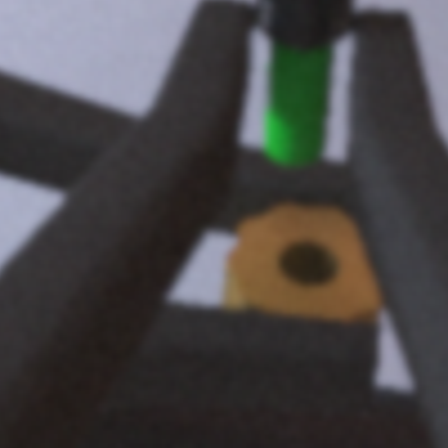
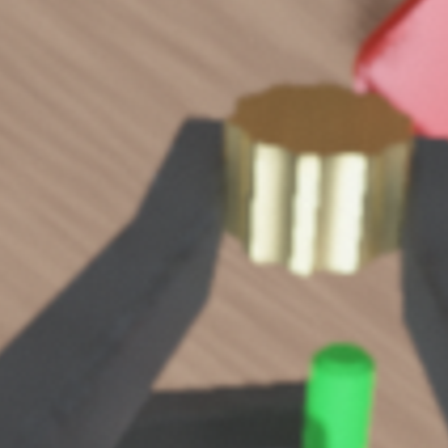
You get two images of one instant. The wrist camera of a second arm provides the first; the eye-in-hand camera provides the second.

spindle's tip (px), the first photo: [295, 149]
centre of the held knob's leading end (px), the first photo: [309, 263]
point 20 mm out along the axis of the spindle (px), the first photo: [287, 262]
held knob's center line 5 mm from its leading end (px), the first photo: [304, 289]
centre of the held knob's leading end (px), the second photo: [313, 226]
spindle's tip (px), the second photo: [344, 353]
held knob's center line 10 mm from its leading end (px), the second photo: [319, 147]
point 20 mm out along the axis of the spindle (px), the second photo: [358, 197]
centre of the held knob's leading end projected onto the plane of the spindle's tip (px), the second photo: [304, 337]
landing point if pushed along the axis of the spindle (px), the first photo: [316, 179]
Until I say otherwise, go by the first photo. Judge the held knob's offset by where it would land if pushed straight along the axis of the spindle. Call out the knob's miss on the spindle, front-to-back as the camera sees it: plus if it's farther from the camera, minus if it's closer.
-4.8 mm
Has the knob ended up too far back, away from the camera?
No
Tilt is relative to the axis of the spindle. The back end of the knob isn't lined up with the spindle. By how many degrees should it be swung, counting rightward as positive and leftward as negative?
+3°
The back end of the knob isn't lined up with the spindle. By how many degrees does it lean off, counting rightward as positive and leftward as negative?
-3°
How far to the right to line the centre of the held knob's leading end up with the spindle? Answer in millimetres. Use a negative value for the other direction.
-2.8
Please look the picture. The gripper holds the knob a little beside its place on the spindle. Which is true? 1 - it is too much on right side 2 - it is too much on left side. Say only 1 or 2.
1
